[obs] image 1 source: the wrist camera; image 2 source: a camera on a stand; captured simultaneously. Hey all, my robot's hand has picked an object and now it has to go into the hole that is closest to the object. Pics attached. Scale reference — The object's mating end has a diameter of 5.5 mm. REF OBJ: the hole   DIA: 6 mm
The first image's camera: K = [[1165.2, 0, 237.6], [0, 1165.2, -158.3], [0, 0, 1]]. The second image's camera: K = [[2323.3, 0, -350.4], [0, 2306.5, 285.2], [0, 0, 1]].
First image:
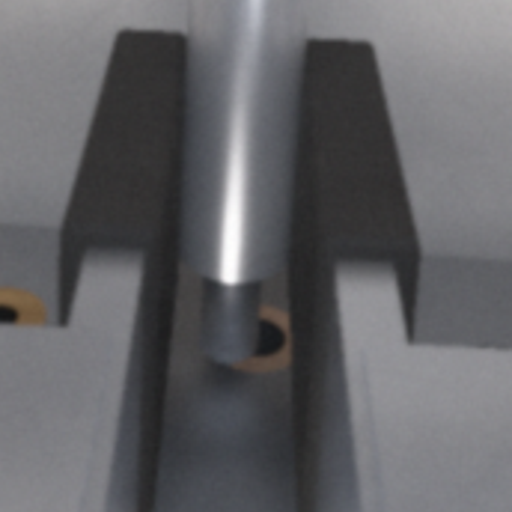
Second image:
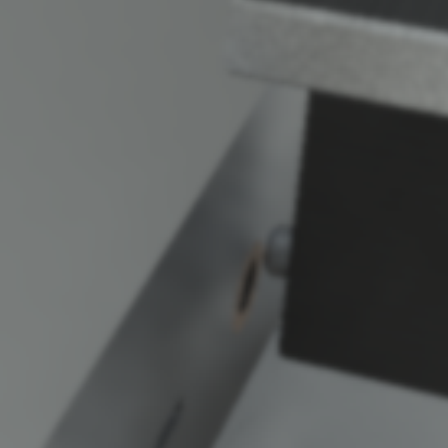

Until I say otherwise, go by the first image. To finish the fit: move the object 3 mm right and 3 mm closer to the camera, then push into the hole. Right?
No. That move goes the wrong way. Shift the object 3 mm right and 3 mm farther from the camera. Then slide it straight in.
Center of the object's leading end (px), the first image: [228, 350]
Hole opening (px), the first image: [255, 337]
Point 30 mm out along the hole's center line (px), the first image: [271, 52]
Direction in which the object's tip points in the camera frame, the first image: [-0.05, 0.97, 0.25]
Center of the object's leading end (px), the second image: [268, 247]
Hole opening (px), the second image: [247, 286]
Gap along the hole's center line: 1 mm
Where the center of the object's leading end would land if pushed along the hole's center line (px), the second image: [258, 245]
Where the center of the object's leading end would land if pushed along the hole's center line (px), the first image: [227, 359]
